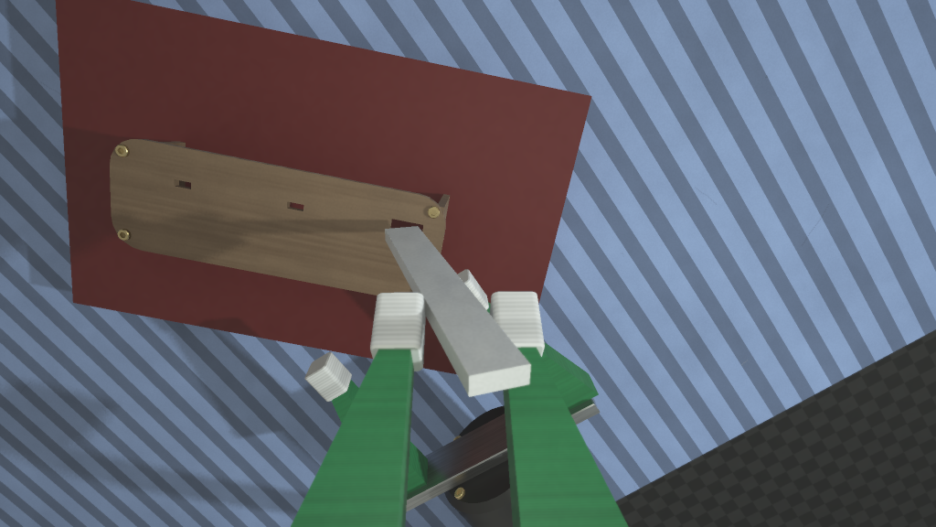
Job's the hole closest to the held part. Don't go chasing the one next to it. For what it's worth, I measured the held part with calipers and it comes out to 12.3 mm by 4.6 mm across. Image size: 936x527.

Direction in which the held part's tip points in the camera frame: [-0.33, -0.35, 0.88]
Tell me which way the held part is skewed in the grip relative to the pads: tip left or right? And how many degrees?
17 degrees left
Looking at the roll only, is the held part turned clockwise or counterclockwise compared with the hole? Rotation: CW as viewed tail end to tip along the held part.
Counterclockwise
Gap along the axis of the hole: 1.04 cm
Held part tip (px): (401, 233)
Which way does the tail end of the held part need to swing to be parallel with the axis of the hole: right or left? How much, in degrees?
20 degrees left
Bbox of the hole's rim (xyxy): [388, 218, 423, 237]
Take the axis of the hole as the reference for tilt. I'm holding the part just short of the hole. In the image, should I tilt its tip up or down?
Down
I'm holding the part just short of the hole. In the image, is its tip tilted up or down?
Up
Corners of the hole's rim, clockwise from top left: (390, 218), (423, 225), (421, 237), (388, 231)
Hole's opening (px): (406, 228)
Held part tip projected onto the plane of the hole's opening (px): (406, 227)
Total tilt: 21 degrees
